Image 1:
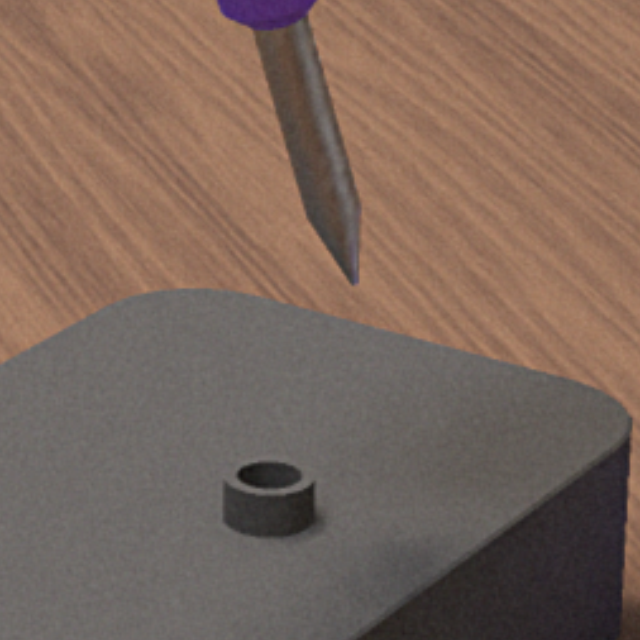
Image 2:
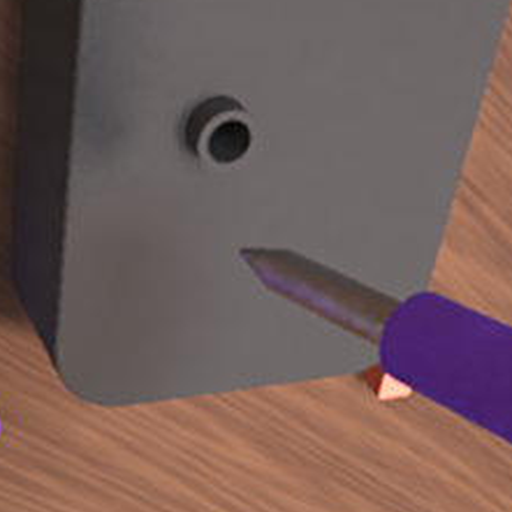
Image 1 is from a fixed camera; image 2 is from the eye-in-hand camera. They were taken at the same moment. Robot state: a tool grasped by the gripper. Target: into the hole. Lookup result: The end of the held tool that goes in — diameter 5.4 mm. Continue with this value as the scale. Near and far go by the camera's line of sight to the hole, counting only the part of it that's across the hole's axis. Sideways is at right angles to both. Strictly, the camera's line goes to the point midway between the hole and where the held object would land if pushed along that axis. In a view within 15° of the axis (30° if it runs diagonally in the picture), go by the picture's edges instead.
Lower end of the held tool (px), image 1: (354, 283)
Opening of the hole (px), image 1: (269, 475)
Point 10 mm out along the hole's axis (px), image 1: (270, 383)
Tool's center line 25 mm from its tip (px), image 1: (289, 55)
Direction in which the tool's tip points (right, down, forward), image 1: [0.18, 0.84, 0.52]
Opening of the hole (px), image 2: (229, 141)
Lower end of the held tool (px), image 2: (241, 251)
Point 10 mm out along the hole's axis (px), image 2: (260, 176)
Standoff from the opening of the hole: 20.9 mm
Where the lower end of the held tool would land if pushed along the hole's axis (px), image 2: (179, 172)
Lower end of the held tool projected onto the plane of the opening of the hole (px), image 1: (350, 477)

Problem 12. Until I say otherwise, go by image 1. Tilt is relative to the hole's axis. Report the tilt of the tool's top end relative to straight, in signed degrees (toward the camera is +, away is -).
+5°

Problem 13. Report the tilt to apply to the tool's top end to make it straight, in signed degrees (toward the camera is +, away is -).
-5°

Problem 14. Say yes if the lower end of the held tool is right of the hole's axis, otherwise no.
Yes

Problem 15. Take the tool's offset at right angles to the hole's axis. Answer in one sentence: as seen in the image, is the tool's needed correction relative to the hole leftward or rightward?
Its needed correction is leftward.
